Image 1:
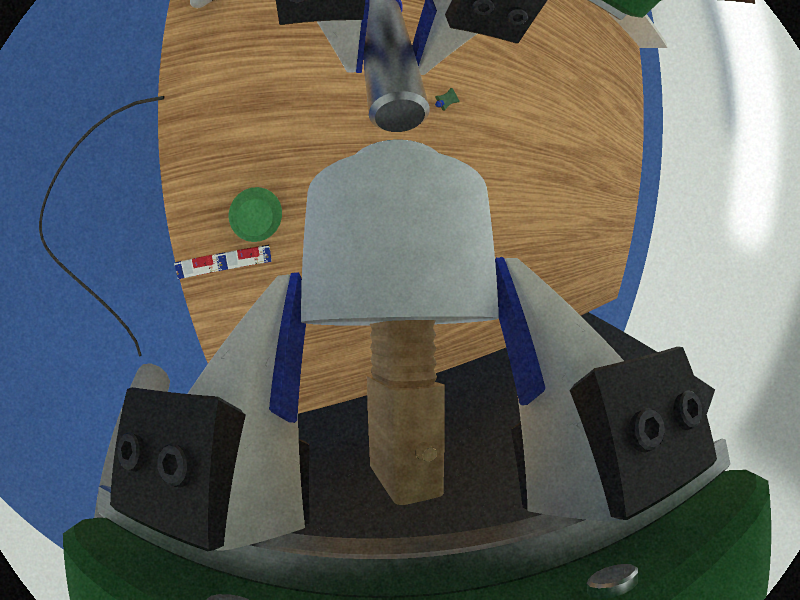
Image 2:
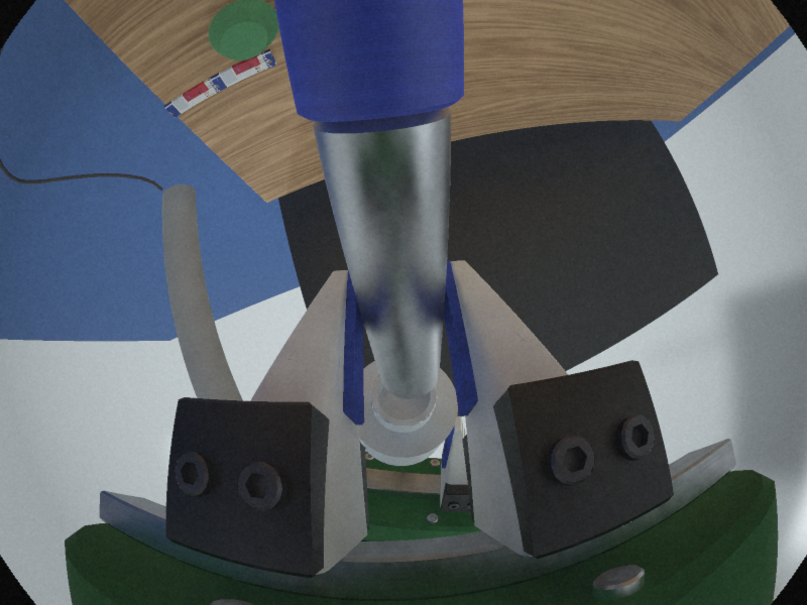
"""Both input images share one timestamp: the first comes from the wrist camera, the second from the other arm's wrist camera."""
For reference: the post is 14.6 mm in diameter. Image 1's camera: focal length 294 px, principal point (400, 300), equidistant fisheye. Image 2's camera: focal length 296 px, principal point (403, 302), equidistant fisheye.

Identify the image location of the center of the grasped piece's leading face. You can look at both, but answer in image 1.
(396, 166)

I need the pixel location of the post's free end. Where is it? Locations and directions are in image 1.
(400, 116)

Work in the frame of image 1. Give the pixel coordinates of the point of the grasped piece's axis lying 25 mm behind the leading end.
(399, 282)

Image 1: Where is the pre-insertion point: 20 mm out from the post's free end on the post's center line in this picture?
(411, 186)

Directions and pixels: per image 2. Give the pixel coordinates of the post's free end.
(409, 374)

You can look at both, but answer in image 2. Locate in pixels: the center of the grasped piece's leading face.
(403, 394)

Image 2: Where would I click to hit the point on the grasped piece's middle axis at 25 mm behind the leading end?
(401, 416)

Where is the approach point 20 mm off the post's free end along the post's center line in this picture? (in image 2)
(412, 401)

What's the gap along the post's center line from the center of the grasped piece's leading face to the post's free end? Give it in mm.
14.7 mm

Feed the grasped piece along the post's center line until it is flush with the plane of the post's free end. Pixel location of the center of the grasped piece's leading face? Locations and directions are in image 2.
(400, 373)

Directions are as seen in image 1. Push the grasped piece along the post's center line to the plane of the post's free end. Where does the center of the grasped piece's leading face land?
(389, 117)

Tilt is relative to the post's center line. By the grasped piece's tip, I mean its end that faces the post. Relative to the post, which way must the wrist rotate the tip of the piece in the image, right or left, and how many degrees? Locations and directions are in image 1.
Left, 6 degrees

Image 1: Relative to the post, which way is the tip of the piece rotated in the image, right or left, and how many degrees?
Right, 6 degrees

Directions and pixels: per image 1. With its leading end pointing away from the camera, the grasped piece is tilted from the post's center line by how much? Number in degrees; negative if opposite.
0

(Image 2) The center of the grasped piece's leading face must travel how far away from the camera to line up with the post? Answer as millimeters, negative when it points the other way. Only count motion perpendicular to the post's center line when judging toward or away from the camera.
-0.6

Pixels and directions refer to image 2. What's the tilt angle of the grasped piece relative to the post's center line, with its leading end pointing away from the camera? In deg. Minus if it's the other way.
-2

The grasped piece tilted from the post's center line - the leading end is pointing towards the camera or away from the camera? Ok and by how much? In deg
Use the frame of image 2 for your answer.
2° towards

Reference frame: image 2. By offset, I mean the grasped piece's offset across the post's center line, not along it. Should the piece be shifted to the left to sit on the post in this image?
No

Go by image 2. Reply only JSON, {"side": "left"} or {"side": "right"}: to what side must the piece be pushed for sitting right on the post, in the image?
{"side": "right"}
